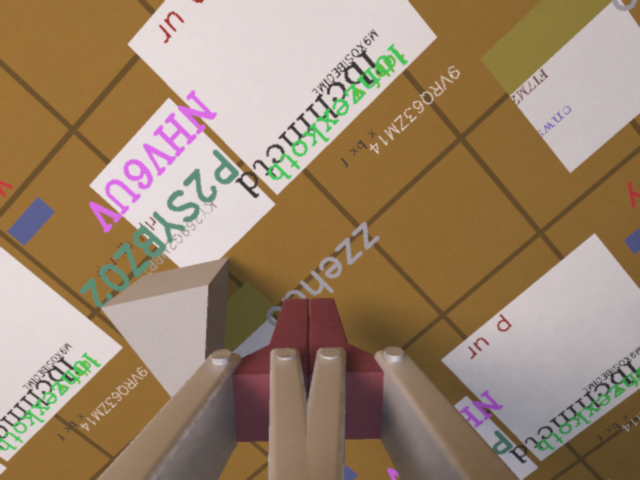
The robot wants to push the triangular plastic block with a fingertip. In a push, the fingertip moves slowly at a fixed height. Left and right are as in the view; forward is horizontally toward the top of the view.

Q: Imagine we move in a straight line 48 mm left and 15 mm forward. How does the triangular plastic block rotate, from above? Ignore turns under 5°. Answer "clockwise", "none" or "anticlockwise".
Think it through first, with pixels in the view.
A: The push goes from (309, 322) to (167, 283).
In the view, it goes mostly left.
The center of mass is at (186, 323). Projected to the push's height, it's at (178, 335).
The push's line passes above the center of mass.
Pushing left, above the center of mass, turns it counterclockwise.
Answer: anticlockwise
